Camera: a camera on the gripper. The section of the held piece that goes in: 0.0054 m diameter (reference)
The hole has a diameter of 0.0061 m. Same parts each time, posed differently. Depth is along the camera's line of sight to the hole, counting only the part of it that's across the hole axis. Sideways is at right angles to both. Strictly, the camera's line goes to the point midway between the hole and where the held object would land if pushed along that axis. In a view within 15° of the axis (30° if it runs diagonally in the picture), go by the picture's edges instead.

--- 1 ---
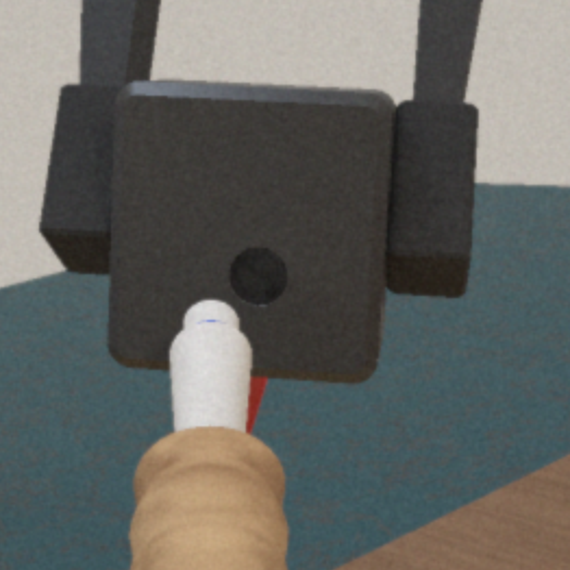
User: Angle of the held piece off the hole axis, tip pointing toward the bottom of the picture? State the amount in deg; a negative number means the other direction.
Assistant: -23

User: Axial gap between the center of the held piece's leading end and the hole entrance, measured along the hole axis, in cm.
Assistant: Can't tell exactly from nearly end-on: about 0.6 to 2.2 cm. A look from the side would help.

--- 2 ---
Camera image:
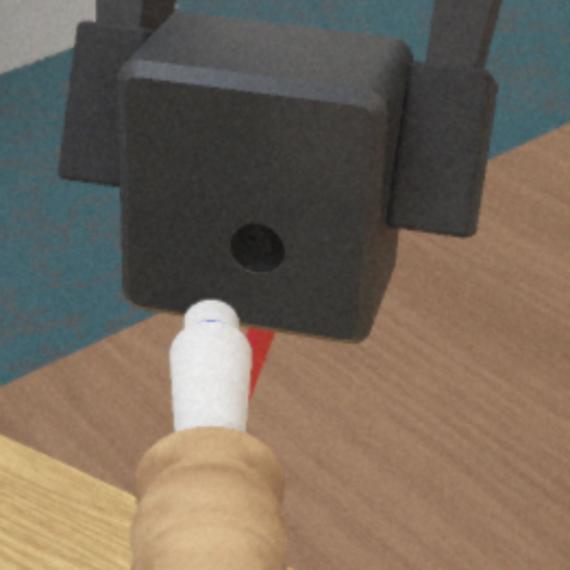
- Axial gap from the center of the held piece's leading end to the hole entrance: 1.8 cm

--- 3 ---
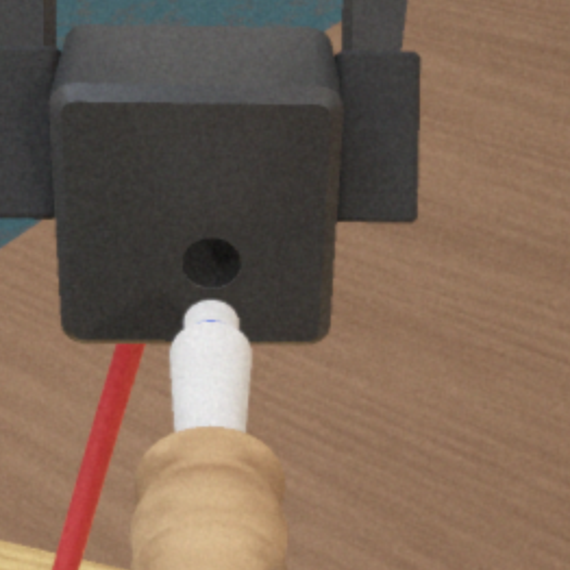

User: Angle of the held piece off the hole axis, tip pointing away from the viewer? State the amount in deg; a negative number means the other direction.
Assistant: 0
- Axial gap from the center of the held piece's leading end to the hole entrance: 1.1 cm

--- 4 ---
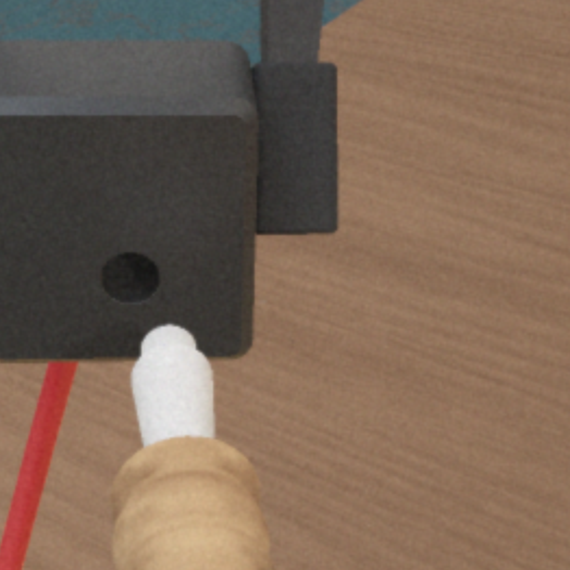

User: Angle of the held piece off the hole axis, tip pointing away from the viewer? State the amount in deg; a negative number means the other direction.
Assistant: 2
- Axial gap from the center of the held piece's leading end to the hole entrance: 1.0 cm

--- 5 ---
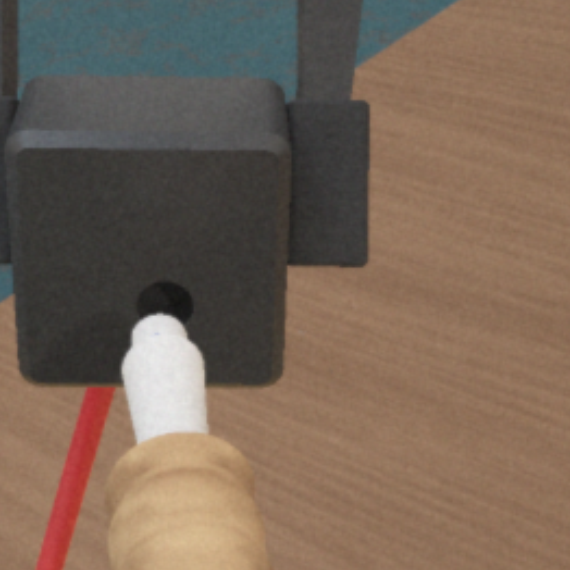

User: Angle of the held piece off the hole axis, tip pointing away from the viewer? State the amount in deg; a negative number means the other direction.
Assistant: 0
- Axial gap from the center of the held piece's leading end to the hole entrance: 1.2 cm

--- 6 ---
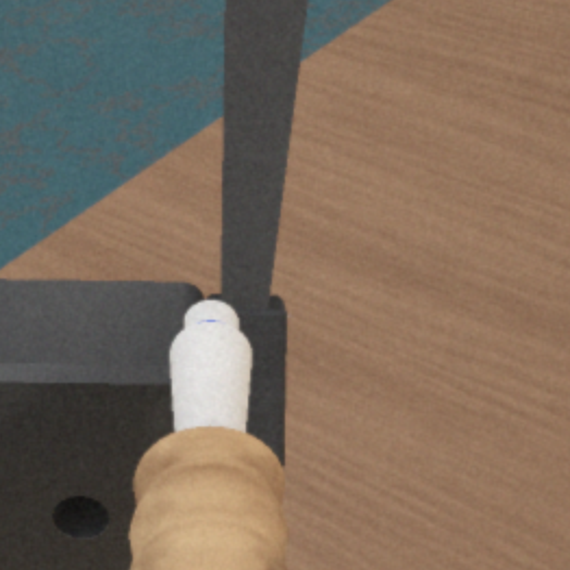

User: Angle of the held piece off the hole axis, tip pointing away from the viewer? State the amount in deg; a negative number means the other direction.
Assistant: 2
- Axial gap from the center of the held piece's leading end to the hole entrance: 0.1 cm

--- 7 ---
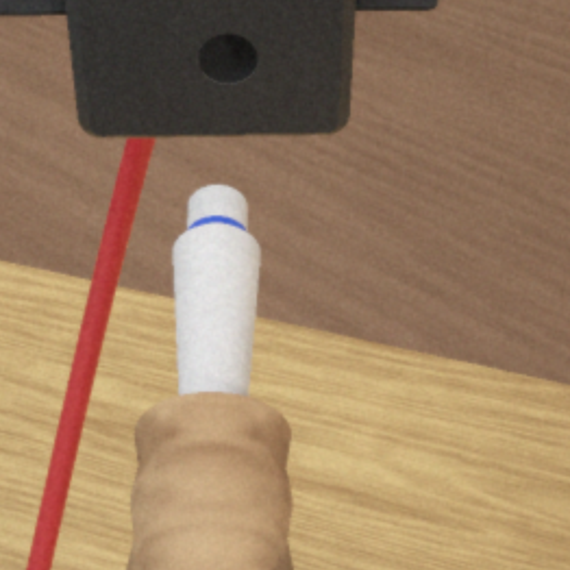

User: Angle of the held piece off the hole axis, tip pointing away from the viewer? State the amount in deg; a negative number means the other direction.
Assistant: -7
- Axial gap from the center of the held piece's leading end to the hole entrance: 2.3 cm

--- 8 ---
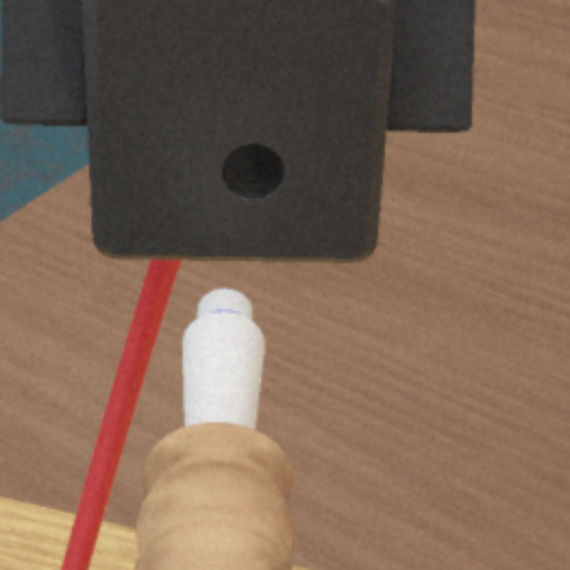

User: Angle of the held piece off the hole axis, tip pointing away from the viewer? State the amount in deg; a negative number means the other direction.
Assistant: -1
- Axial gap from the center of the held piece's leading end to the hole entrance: 0.8 cm
